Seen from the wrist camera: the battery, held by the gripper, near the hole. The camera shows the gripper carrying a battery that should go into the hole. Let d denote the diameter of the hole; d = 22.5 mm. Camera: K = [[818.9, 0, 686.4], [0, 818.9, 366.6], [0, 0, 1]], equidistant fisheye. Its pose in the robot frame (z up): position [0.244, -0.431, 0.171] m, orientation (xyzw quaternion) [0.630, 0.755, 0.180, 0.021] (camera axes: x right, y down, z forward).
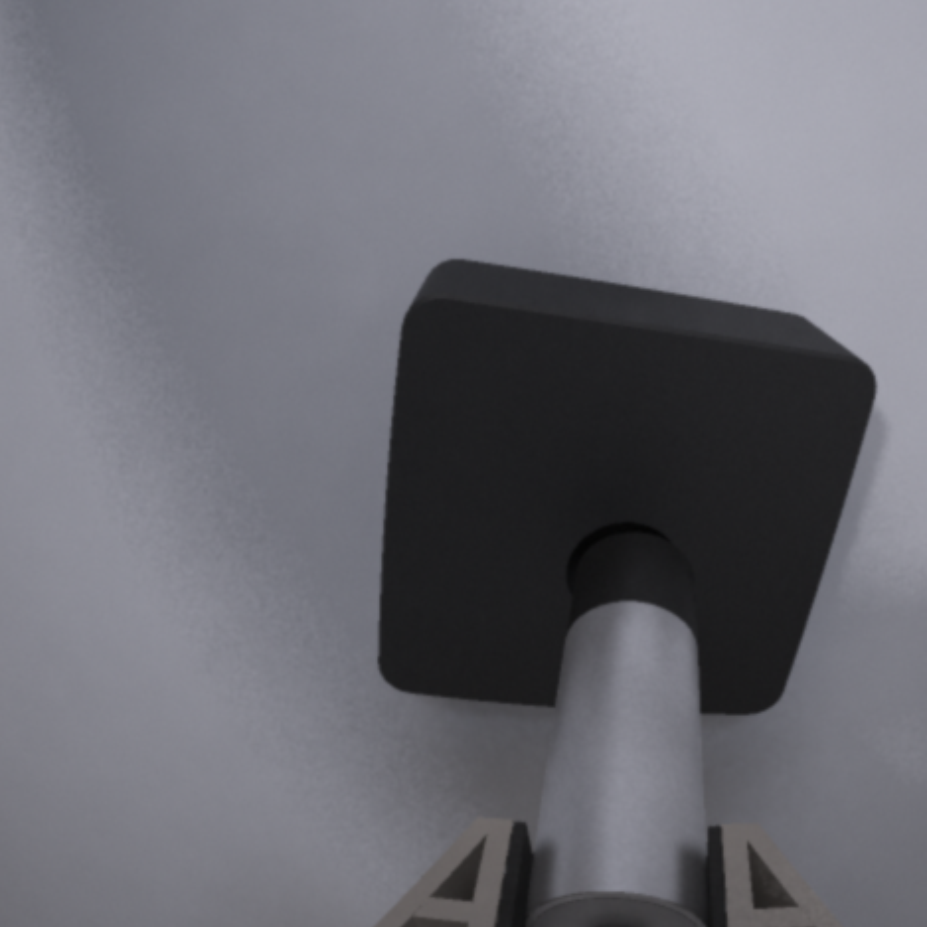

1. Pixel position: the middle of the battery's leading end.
x=635, y=580
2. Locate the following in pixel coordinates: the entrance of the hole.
x=623, y=572
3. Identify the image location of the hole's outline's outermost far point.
x=635, y=617
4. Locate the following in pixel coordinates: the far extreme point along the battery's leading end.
x=647, y=624
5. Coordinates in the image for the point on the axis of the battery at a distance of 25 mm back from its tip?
x=629, y=677
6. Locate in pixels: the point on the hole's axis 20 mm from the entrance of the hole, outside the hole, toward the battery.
x=638, y=631
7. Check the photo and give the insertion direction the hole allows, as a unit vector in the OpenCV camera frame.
[-0.20, -0.30, 0.93]
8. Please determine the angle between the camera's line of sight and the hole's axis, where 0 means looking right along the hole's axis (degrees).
32
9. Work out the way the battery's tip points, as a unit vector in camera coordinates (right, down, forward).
[-0.02, -0.38, 0.92]
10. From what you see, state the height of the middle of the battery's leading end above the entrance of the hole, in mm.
13
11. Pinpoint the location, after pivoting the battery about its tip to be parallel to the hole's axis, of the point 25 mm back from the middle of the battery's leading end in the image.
x=658, y=665
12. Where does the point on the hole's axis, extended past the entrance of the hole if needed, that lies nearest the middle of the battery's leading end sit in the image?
x=632, y=610
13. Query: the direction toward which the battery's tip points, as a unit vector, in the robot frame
[-0.12, 0.16, -0.98]
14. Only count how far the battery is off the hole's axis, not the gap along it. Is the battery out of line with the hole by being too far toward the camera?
Yes
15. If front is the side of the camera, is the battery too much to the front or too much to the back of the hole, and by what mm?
Too much to the front, 6 mm.
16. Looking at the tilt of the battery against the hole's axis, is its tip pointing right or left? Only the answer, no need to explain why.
right
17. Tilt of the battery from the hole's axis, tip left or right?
right
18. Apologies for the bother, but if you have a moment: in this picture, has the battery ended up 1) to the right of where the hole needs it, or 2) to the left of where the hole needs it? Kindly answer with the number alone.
1
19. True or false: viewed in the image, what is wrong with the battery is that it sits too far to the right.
True
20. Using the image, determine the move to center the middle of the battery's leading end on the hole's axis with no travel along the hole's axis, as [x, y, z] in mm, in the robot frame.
[6.5, 0.7, 0.0]
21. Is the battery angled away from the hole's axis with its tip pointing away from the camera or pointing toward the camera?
toward
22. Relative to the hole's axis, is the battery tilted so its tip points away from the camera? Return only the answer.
no
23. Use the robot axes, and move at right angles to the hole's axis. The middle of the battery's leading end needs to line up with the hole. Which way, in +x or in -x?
+x
